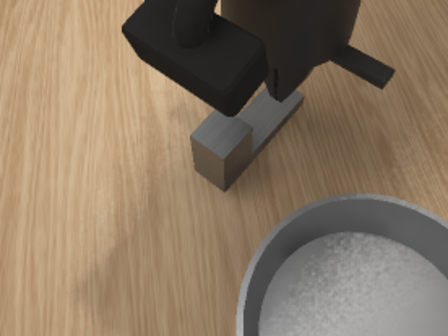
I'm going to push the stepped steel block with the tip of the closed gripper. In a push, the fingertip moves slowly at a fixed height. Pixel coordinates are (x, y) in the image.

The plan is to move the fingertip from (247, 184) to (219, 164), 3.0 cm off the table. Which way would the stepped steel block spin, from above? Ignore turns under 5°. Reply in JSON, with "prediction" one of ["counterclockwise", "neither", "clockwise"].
{"prediction": "clockwise"}
